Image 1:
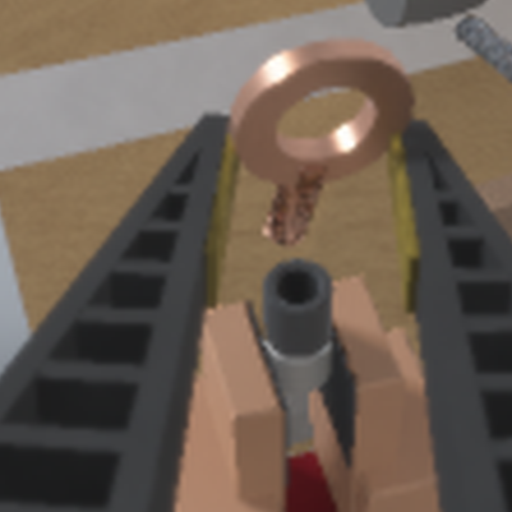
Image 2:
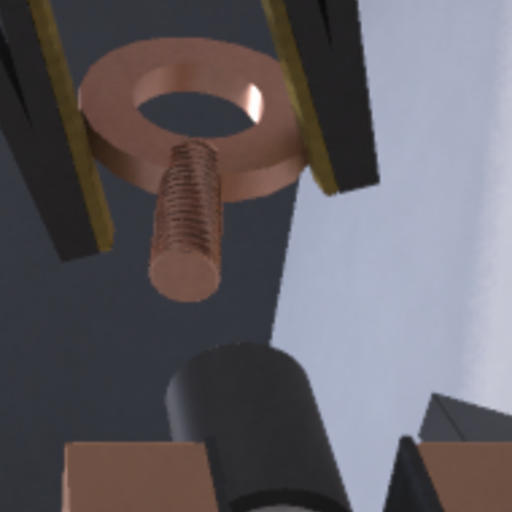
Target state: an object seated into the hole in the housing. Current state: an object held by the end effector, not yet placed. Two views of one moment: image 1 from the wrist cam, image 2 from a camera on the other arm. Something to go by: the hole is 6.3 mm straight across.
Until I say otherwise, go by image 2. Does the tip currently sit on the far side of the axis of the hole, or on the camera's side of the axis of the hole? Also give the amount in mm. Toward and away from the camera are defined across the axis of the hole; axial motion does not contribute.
far side, 0.1 mm
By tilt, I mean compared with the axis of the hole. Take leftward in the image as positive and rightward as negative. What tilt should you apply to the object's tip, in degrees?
-12°
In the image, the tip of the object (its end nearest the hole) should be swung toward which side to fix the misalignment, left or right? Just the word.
right
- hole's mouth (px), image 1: (298, 284)
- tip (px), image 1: (284, 231)
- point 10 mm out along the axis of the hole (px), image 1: (298, 242)
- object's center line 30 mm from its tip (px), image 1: (333, 80)
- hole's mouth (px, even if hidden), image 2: (236, 391)
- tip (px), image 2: (184, 277)
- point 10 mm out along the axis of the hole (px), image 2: (212, 293)
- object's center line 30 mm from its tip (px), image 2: (198, 80)
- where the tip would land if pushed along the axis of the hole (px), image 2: (210, 397)
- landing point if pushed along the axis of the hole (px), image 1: (285, 284)
